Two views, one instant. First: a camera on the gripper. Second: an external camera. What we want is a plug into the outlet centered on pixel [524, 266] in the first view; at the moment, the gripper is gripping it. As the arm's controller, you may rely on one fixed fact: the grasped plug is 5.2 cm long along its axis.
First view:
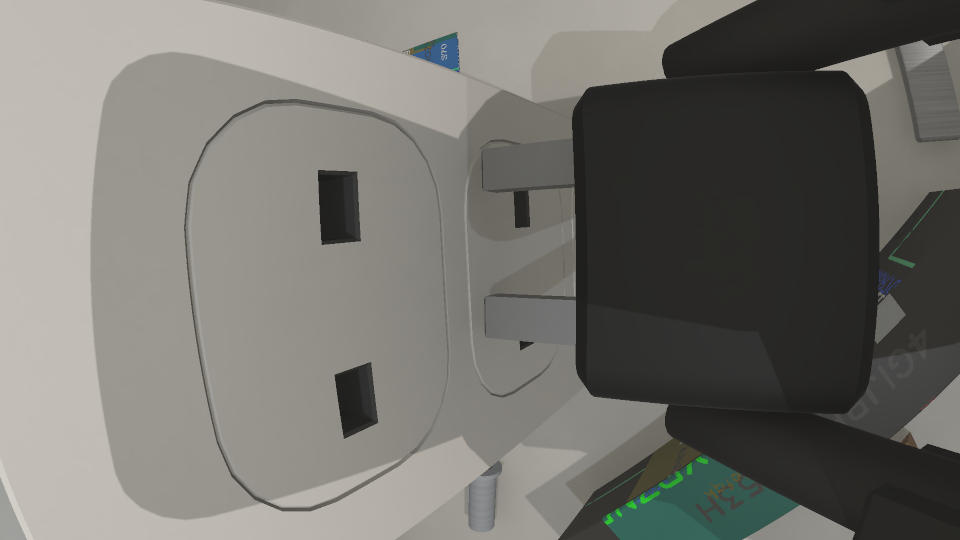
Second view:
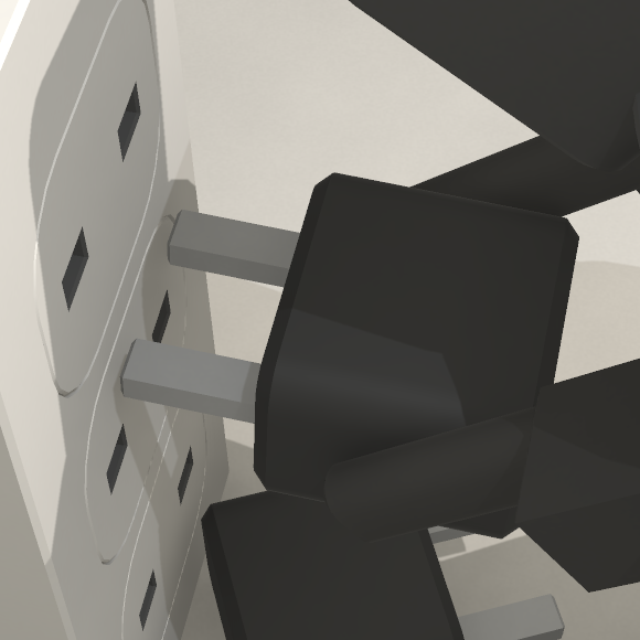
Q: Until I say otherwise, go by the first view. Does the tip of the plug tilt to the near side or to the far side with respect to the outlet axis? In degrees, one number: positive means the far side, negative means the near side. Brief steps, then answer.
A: If it were straight, the plug would be seen about 57° from end-on
It's seen about 60° from end-on
Its tail end leans 60 - 57 = 3° to the far side, so its tip points to the near side
Final answer: -3
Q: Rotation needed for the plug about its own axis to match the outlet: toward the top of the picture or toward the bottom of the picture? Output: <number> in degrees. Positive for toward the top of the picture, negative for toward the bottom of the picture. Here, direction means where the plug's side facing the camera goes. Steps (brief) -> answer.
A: Across its tip, its midline runs from x=486, y=151 to x=489, y=335
Matched to the outlet, that would run from x=483, y=150 to x=492, y=333
So it's rolled about 3° toward the top of the picture
Final answer: -3
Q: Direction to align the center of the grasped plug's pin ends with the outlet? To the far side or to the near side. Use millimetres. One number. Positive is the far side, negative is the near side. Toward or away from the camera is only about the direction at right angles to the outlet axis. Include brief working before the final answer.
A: The first view: tip at x=488, y=243, outlet at x=524, y=266
The second view: tip at x=150, y=299, outlet at x=139, y=389
Let g be the gap along the axis, d the offset away from the first view's camera, and s the offset downward in the first view
s ≈ -3.8 mm
In the first view it looks -5.6 mm out along the axis: 0.88 g + 0.48 d + 0.01 s = -5.6
In the second view it looks -11.6 mm across the axis (down is positive): 0.6 d + 0.8 s = -11.6
Solving: g = 1.5 mm, d = -14.3 mm
Final answer: +14.3
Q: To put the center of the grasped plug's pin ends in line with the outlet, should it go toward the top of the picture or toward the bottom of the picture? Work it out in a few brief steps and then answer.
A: Tip at x=488, y=243, outlet at x=524, y=266
Gap along the axis ≈ 1.4 mm
Pushed straight in, it lands at x=480, y=243
Its miss has a component of 23.0 px toward the top of the picture
Scale that way ≈ 5.99 px/mm
Offset = 23.0 / 5.99 = 3.8 mm
Final answer: Down
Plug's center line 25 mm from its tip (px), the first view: x=653, y=241
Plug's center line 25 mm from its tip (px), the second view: x=340, y=338
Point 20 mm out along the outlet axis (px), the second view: x=286, y=415
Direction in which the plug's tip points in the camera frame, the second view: [-0.98, -0.20, 0.07]
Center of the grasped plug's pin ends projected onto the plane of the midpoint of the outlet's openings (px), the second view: x=139, y=297
